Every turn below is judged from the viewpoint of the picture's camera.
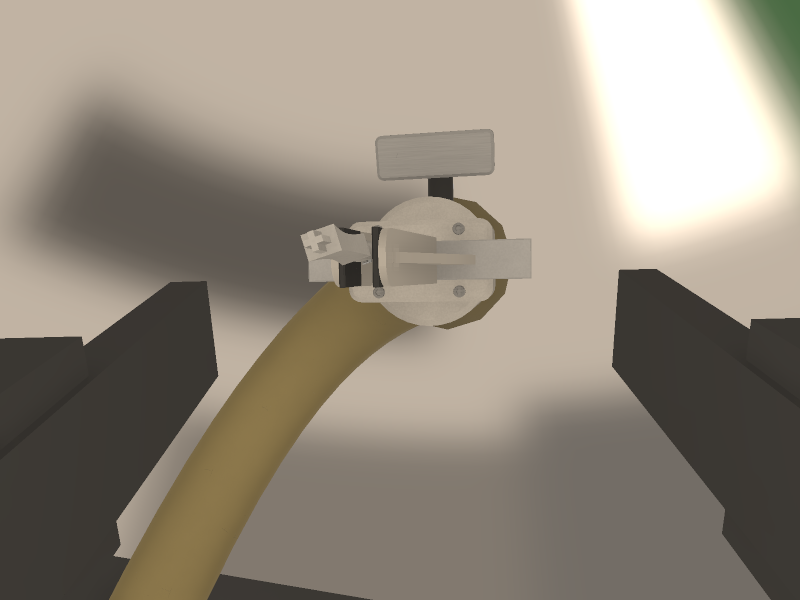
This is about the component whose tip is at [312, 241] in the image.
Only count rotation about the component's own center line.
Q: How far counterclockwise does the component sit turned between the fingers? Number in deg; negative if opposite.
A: 17

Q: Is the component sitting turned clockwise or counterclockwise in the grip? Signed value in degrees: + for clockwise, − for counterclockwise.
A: -17
